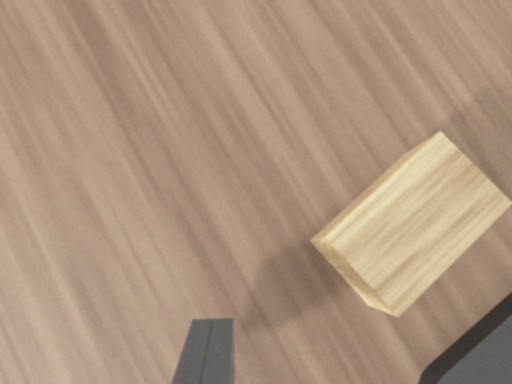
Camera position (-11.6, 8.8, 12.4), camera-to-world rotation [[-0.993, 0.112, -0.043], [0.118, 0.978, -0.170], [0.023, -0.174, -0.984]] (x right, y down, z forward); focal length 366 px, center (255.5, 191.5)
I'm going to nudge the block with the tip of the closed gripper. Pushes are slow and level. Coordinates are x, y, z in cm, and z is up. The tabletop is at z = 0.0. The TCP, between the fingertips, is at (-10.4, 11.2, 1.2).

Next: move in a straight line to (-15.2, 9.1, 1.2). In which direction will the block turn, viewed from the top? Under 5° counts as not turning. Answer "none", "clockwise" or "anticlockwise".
none

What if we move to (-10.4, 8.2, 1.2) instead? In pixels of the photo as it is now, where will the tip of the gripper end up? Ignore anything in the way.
(204, 244)

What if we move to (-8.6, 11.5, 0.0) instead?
(162, 355)

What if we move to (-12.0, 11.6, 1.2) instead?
(272, 353)

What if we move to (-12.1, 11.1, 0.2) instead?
(272, 328)

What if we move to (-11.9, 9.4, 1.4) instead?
(260, 278)
